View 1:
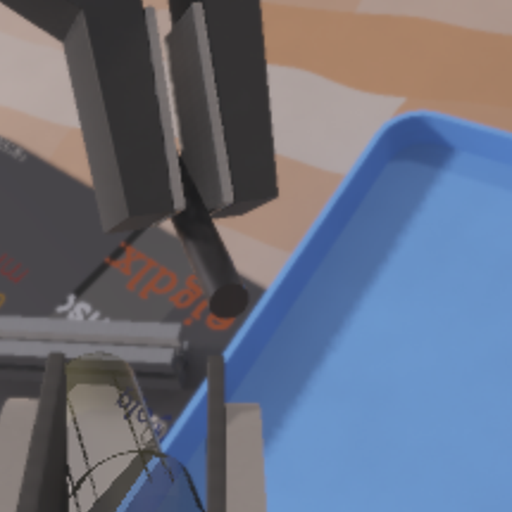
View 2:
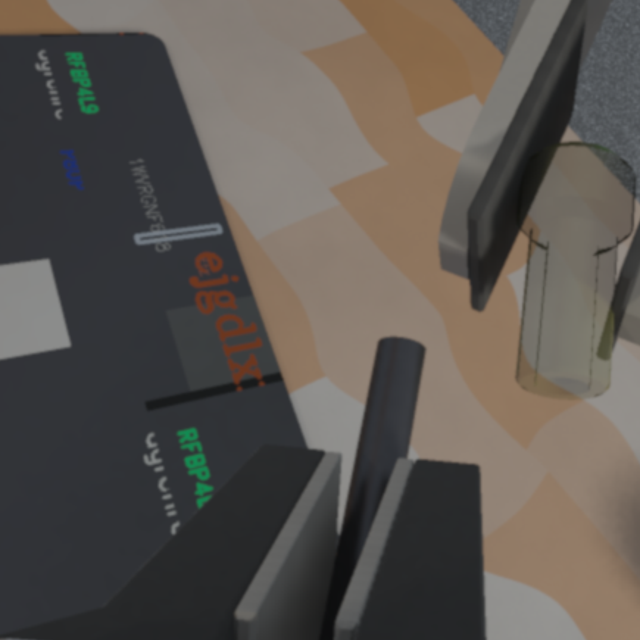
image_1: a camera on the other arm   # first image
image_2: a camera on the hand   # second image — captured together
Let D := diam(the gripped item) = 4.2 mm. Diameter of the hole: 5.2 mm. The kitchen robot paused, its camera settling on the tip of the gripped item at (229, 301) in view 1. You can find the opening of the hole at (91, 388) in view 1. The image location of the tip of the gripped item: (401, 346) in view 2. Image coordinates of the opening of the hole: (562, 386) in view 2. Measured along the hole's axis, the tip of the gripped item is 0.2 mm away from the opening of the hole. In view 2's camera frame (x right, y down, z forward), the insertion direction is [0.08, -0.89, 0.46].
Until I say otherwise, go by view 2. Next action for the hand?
Swing the gripped item's tail end 2° away from the viewer, pivoting on its tip. Move the gripped item 14.6 mm to the right and 6.9 mm away from the viewer. Then guide it straight in.
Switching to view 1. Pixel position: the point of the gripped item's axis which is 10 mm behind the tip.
(203, 246)
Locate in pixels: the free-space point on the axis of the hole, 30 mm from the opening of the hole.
(41, 235)
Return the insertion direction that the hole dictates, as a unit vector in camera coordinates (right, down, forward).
[0.27, 0.29, -0.92]
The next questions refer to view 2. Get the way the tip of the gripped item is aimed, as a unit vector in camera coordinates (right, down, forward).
[0.10, -0.86, 0.49]
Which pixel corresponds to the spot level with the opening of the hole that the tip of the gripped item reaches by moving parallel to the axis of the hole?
(402, 343)
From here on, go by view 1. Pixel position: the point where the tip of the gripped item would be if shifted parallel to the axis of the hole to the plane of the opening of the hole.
(229, 302)
